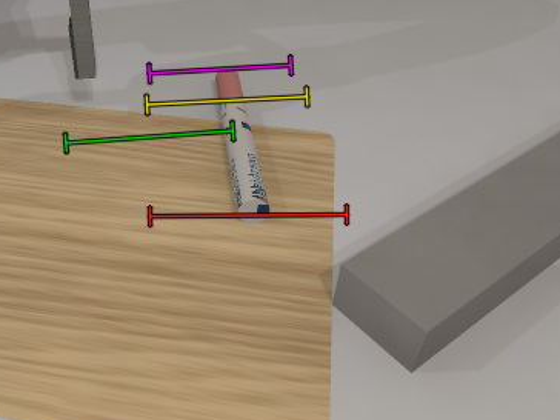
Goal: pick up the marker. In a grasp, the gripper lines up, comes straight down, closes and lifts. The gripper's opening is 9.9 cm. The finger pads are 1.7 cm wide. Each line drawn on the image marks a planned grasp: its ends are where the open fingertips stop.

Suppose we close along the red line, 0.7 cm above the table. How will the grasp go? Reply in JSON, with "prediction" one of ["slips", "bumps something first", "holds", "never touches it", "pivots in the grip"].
{"prediction": "holds"}
